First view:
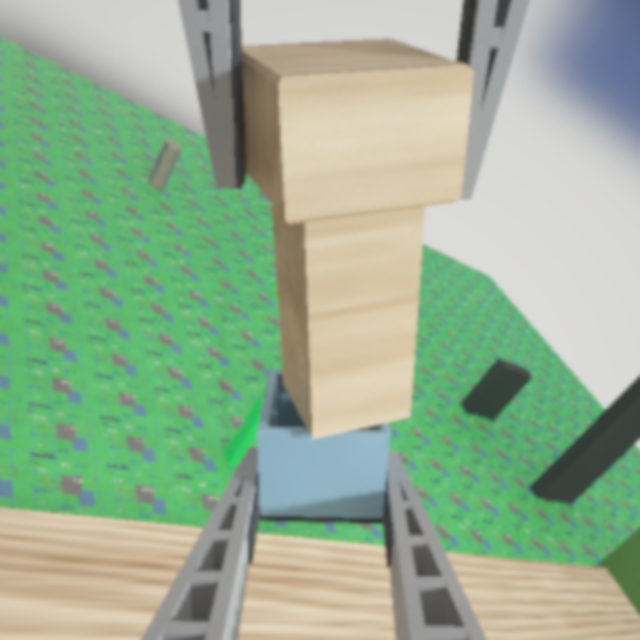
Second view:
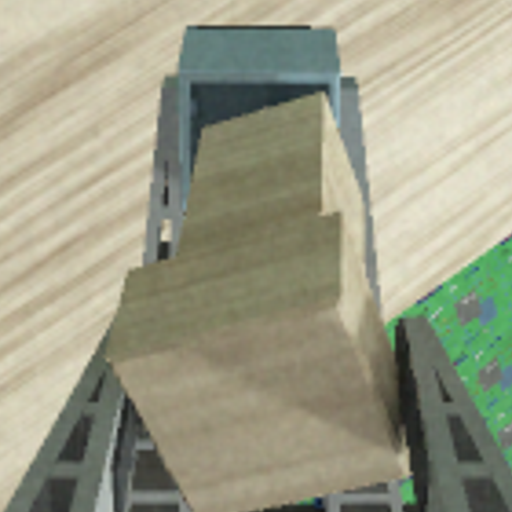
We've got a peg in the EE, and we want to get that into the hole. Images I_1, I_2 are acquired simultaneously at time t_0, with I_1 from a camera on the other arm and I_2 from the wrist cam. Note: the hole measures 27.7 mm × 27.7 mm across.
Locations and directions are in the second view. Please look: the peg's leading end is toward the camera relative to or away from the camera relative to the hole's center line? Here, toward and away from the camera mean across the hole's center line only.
Away
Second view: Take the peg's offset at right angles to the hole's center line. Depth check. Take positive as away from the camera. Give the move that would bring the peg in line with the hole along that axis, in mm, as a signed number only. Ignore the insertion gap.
-3
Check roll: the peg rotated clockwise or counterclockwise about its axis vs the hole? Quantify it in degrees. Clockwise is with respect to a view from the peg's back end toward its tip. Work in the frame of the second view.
Counterclockwise, 19.9°
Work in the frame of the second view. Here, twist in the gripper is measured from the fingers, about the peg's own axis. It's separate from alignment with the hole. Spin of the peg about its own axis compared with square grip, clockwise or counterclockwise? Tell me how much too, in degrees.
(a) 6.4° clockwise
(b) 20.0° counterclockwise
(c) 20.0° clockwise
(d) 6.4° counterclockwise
b
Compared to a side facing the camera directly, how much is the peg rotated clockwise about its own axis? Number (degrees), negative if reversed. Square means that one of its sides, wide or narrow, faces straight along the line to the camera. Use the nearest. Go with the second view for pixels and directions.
-23.4
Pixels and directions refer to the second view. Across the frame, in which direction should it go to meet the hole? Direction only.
left
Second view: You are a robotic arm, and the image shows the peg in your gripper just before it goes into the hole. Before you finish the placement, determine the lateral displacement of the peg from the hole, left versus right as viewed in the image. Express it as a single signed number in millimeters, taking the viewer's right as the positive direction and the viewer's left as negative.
+5 mm
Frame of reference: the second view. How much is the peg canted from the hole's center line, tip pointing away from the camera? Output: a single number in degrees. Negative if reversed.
-4.8
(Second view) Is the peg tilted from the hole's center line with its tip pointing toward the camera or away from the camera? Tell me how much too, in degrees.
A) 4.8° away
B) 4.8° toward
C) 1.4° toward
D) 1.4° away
B
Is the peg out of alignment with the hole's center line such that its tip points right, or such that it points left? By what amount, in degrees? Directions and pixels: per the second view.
Right, 2.6°
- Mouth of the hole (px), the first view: (324, 399)
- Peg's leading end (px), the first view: (344, 399)
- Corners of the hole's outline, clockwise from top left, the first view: (276, 373), (374, 376), (379, 429), (268, 425)
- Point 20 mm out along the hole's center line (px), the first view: (327, 330)
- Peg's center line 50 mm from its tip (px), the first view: (344, 210)
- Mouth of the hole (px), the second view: (259, 147)
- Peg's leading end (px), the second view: (284, 164)
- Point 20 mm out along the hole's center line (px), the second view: (257, 189)
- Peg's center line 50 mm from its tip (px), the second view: (272, 306)
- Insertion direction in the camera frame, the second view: [-0.01, -0.51, 0.86]
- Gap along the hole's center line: 2 mm
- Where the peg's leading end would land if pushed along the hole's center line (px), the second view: (283, 160)
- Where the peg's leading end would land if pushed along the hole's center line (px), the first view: (344, 405)
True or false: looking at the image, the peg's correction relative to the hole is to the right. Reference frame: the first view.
False
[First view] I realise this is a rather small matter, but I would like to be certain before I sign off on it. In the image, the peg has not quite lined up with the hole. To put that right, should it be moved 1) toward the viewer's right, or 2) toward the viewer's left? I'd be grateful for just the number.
2
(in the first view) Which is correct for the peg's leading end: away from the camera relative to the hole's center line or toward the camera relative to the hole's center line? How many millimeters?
Toward, 3 mm
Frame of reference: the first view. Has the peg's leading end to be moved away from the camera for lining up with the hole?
Yes
